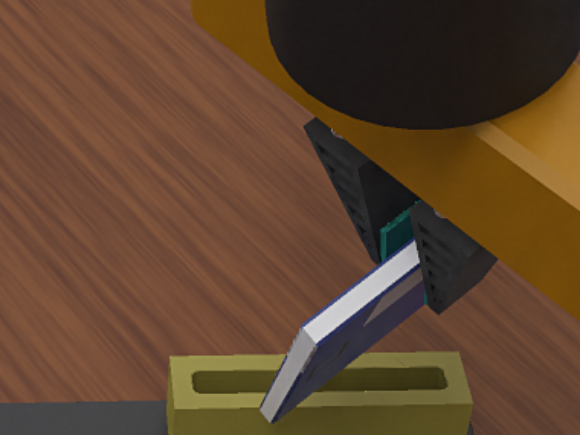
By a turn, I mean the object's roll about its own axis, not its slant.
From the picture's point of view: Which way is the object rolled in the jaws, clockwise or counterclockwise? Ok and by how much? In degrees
clockwise, 4 degrees
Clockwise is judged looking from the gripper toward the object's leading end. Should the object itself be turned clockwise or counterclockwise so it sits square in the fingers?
counterclockwise
